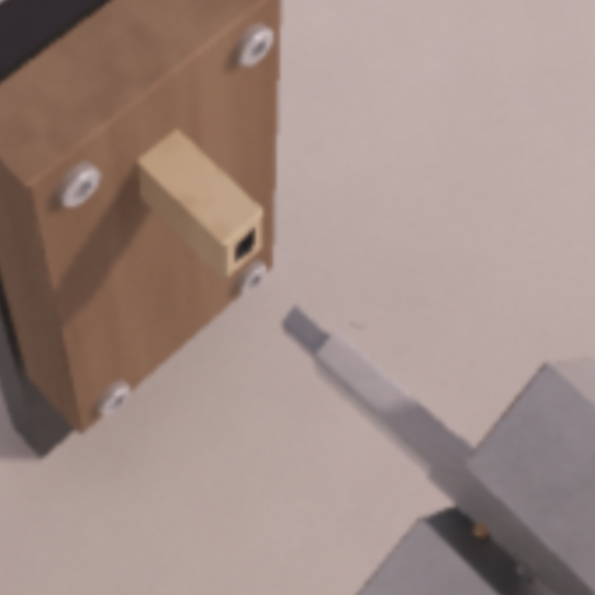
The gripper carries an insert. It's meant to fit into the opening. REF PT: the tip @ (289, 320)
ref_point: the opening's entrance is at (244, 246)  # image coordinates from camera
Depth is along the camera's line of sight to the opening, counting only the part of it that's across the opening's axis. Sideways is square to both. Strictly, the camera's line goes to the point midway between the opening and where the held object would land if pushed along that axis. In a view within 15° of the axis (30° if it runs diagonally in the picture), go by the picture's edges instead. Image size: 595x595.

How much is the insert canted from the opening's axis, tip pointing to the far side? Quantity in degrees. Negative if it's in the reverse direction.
-1
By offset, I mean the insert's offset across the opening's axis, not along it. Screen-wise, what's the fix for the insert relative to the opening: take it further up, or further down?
Take it further up on the screen.
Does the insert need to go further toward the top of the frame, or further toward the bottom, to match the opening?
Further toward the top
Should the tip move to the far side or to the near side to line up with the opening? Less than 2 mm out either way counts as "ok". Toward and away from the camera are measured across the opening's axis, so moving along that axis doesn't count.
far side
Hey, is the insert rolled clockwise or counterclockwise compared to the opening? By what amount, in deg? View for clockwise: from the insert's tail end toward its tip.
Unclear from this view: somewhere between 19° clockwise and 14° counterclockwise. A closer look or another angle would help.
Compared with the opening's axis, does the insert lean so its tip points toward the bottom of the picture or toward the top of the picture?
down
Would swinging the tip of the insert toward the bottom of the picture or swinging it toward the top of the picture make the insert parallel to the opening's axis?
up
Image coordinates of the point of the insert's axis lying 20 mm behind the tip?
(444, 457)
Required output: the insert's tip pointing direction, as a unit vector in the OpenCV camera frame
[-0.70, -0.54, 0.46]
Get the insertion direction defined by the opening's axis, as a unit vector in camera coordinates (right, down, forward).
[-0.67, -0.57, 0.47]
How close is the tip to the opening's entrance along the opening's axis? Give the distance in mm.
11.1 mm
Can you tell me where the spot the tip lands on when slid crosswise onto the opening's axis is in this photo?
(317, 317)
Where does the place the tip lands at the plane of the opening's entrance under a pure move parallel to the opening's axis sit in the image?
(214, 246)
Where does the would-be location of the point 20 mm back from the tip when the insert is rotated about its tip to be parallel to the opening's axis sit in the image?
(437, 464)
